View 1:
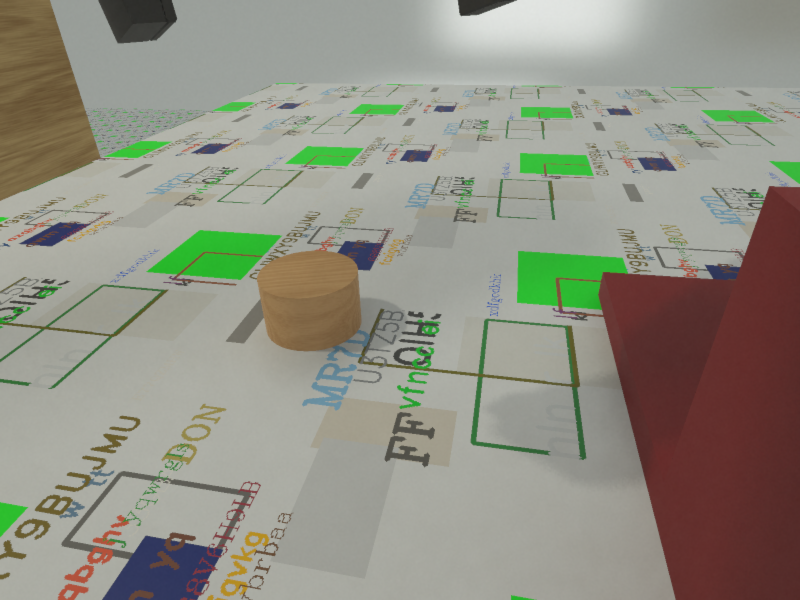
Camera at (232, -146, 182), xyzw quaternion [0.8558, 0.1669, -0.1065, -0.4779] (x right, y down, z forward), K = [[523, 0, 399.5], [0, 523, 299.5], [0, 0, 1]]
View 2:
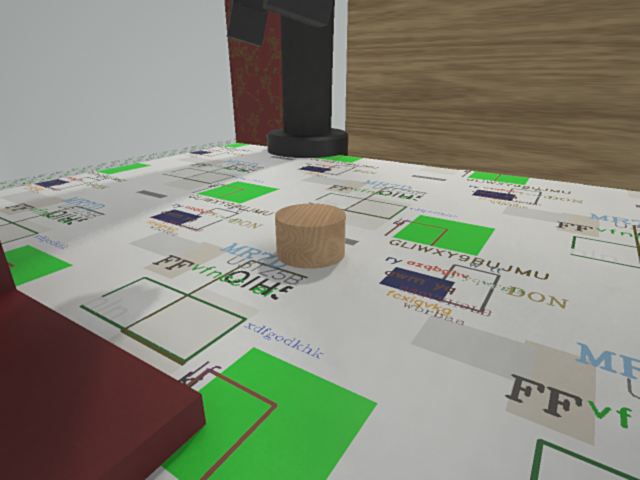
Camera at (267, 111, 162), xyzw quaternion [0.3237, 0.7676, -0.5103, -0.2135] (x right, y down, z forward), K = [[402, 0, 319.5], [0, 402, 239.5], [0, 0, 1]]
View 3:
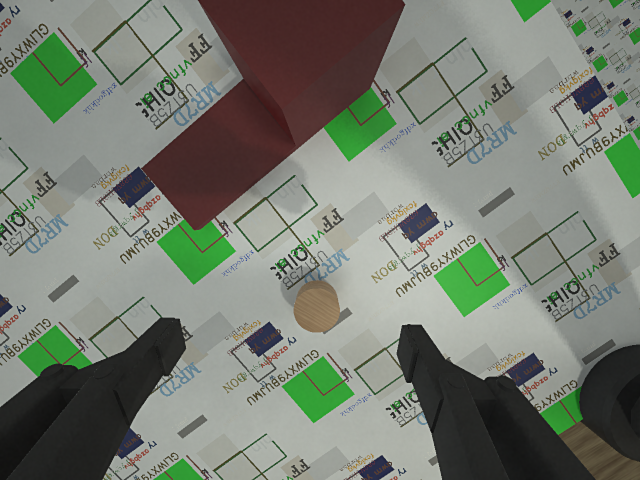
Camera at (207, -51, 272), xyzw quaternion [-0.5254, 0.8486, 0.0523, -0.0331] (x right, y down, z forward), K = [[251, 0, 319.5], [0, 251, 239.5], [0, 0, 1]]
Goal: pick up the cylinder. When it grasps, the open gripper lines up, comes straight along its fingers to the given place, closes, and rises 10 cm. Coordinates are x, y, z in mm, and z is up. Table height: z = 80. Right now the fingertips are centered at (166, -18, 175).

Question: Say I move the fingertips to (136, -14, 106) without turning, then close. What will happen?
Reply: The fingers miss it, and close on air.

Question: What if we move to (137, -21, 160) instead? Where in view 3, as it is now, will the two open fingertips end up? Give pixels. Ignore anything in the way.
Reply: (235, 365) and (418, 370)

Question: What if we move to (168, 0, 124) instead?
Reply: (201, 301) and (345, 305)
